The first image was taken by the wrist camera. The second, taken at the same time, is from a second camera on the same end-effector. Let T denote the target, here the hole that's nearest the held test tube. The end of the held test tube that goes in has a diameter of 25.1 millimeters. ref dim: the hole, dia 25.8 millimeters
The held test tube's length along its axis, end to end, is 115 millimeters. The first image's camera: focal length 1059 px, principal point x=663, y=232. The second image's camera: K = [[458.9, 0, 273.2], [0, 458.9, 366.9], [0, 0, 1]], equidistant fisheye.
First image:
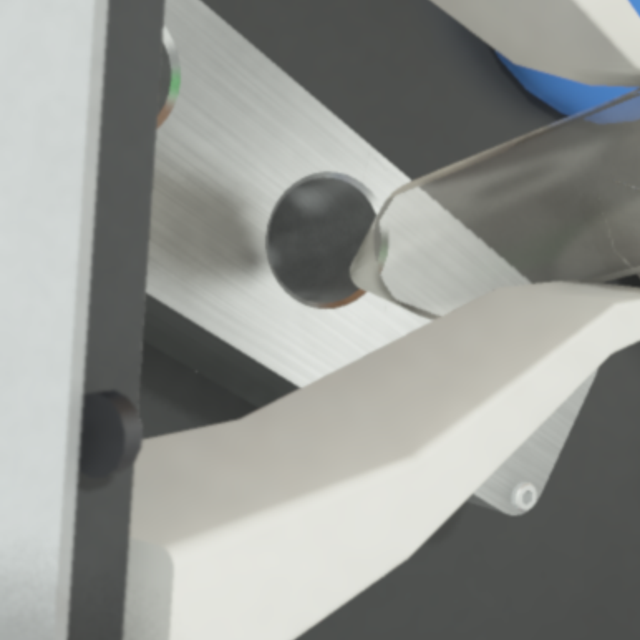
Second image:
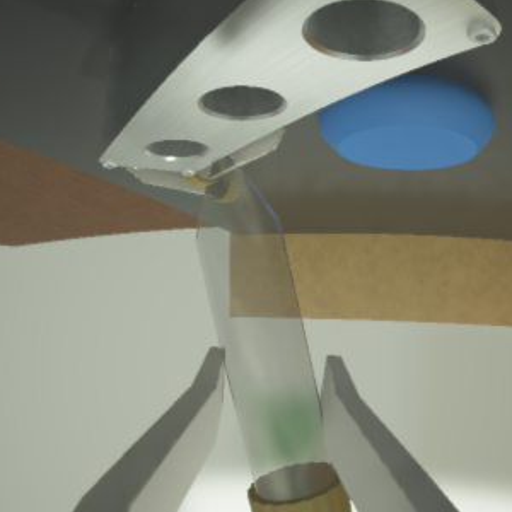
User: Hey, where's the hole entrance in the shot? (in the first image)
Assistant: x=330, y=240
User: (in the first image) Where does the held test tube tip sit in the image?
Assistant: x=364, y=273
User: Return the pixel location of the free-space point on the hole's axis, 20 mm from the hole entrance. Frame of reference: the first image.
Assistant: x=386, y=243
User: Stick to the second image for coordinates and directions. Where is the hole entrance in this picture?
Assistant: x=242, y=104
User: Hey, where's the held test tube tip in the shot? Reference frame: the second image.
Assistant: x=221, y=159
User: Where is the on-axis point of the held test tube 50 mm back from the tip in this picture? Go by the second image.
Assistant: x=258, y=323
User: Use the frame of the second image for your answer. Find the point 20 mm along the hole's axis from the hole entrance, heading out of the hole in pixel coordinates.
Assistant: x=241, y=162
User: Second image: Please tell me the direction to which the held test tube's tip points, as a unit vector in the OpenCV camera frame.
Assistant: [-0.22, -0.96, -0.14]
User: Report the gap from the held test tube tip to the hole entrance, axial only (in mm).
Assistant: 20.4 mm
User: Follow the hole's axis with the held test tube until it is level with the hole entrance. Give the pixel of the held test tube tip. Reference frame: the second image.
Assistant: x=223, y=98
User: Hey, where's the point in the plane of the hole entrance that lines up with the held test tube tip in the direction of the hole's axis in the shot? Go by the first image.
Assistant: x=307, y=267
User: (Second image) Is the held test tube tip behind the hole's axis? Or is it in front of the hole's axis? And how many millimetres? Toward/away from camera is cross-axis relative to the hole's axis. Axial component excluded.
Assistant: In front, 4.5 mm
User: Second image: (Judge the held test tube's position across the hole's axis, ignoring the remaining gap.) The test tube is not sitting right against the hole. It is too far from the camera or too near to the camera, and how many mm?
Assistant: Too near to the camera, by 4.5 mm.
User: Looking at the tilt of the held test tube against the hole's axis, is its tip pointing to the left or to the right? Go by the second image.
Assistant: Left
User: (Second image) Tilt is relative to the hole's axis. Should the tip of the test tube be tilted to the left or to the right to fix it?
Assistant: The tip should be tilted to the right.
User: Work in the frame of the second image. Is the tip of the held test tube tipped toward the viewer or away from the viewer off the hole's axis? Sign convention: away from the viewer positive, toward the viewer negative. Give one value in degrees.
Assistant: +1
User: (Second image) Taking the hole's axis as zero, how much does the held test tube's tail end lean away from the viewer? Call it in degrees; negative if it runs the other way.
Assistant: -1
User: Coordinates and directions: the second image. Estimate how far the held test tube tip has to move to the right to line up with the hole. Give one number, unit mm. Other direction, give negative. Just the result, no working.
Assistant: +5.9
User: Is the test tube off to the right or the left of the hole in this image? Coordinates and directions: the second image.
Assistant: The left
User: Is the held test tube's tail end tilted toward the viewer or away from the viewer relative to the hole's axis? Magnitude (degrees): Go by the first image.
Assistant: Toward, 1 deg
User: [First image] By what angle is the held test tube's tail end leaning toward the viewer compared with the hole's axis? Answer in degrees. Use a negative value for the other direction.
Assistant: +1
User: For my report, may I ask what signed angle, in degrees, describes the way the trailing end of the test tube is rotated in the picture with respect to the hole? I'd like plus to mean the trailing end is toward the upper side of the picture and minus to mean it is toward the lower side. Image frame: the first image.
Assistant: +13°
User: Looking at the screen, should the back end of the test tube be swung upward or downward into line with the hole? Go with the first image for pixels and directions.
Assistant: downward
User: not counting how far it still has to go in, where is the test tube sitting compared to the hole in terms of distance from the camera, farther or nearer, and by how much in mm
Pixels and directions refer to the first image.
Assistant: nearer, 4.6 mm
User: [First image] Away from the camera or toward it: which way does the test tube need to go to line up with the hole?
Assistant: away
